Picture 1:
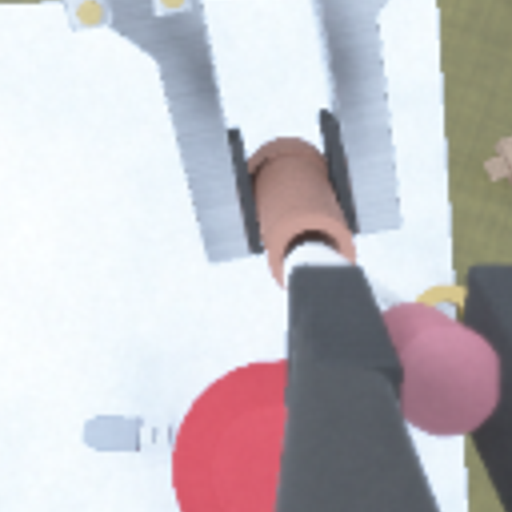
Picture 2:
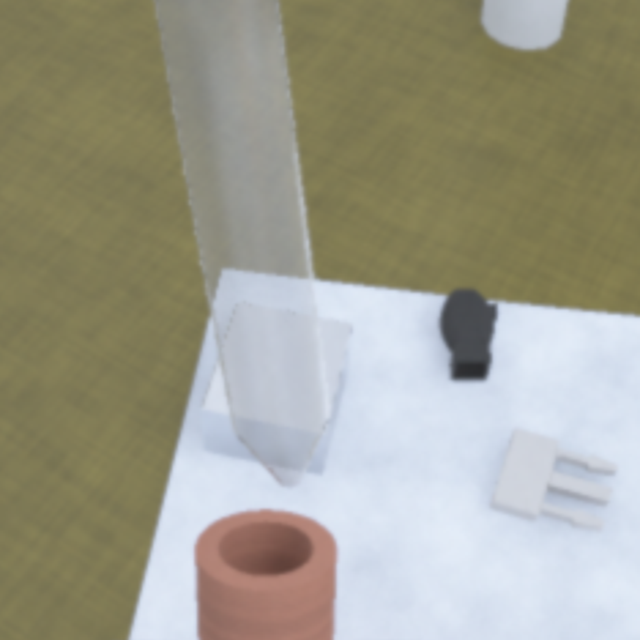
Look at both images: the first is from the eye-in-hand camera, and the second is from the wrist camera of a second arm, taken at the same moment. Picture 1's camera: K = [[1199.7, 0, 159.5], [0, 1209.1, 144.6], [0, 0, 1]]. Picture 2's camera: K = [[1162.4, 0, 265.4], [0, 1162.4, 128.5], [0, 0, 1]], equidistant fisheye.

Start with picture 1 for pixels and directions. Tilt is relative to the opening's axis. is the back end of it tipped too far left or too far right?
right
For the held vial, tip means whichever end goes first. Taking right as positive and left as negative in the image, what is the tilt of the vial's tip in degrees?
-8°
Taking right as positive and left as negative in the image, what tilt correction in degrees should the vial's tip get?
8°
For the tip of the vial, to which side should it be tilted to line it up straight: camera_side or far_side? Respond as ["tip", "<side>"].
["tip", "camera_side"]
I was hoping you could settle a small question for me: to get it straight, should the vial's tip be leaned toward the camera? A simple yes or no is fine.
Yes
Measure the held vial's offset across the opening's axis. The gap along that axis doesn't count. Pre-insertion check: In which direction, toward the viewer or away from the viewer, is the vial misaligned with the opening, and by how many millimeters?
Toward the viewer, 4.0 mm
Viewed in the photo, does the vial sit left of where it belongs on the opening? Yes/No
Yes
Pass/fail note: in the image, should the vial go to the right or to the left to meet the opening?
To the right
